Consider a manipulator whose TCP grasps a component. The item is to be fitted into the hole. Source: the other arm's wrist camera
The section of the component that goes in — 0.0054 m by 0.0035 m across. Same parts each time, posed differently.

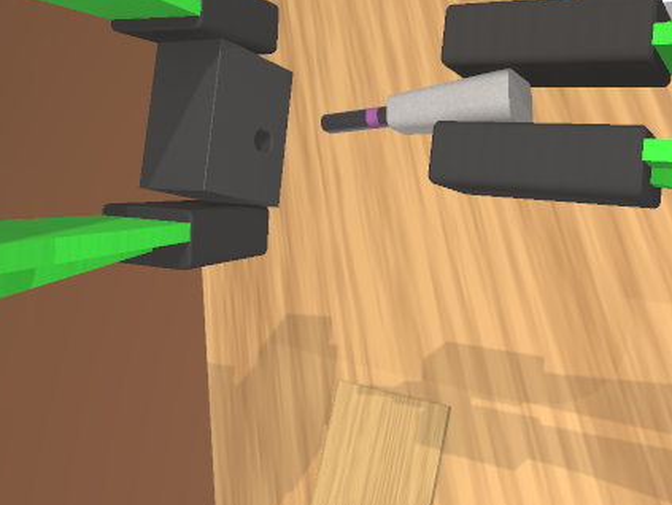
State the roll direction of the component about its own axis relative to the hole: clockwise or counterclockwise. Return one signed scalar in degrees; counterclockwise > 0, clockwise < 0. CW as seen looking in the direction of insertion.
1
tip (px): (327, 124)
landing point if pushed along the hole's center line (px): (270, 124)
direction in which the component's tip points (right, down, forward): [-0.82, 0.08, 0.57]

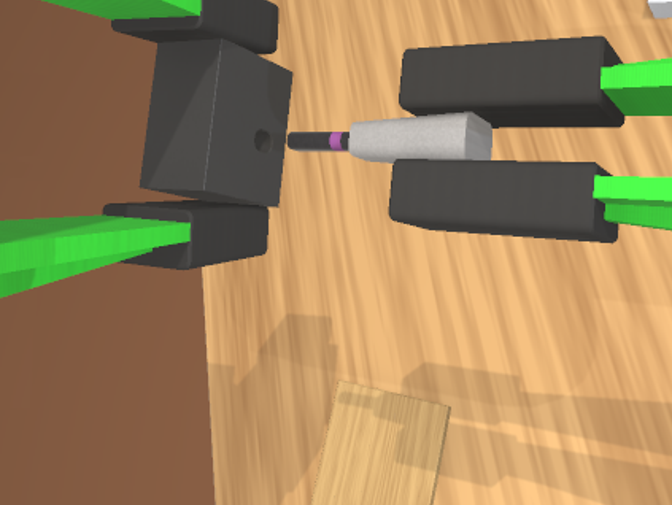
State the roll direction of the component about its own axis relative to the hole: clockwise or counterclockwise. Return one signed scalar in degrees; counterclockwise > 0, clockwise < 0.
0
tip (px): (293, 141)
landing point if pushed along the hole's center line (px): (263, 141)
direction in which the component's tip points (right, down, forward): [-0.82, -0.02, 0.58]

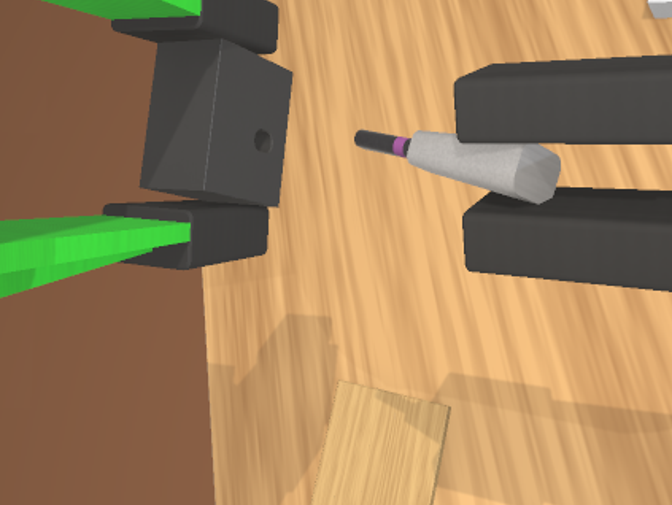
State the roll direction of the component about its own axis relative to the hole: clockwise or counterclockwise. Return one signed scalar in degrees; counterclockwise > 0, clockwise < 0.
-4
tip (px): (362, 139)
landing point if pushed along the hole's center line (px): (280, 139)
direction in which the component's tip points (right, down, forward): [-0.65, -0.18, 0.74]
